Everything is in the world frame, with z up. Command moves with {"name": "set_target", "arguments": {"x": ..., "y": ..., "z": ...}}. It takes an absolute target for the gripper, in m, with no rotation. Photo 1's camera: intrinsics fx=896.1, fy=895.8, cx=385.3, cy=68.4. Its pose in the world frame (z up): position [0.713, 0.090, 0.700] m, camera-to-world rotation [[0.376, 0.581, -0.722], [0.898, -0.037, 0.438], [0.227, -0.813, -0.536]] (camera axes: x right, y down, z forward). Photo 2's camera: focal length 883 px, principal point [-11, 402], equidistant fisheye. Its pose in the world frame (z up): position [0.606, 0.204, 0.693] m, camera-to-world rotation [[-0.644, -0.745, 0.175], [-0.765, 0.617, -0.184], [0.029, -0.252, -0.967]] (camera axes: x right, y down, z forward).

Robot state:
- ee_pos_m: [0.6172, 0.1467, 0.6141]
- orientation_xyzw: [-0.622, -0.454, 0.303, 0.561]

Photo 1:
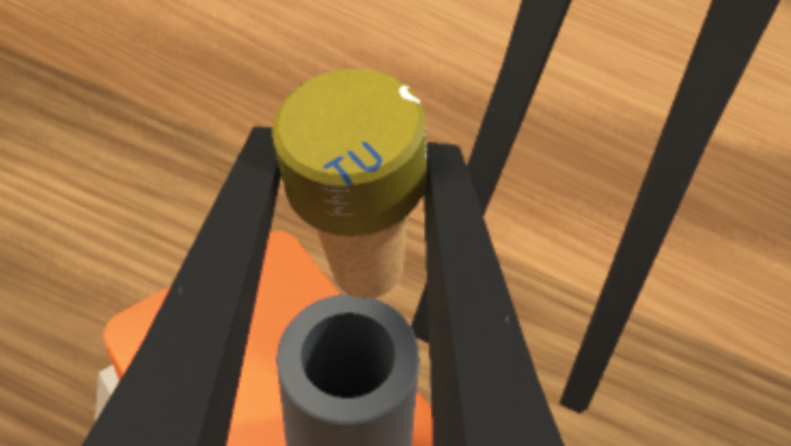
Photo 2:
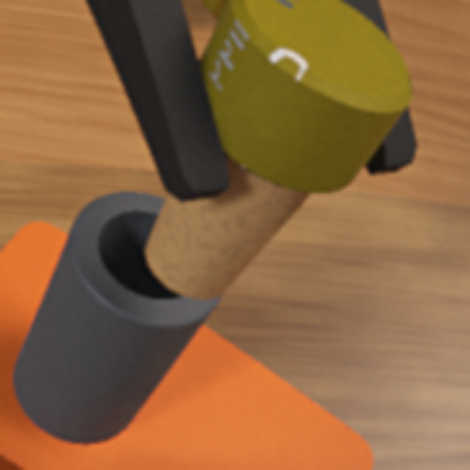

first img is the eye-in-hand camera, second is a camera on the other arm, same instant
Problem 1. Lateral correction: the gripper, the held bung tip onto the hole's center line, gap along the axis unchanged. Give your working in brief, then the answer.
Now at [0.6172, 0.1467, 0.6141]
Move by [0.0075, -0.0061, -0.0021]
x: 0.6172 + 0.0075 = 0.6247
y: 0.1467 - 0.0061 = 0.1406
z: 0.6141 - 0.0021 = 0.6120
Final answer: {"name": "set_target", "arguments": {"x": 0.6247, "y": 0.1406, "z": 0.6120}}

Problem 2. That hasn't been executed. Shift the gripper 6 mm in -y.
{"name": "set_target", "arguments": {"x": 0.6172, "y": 0.1407, "z": 0.6141}}
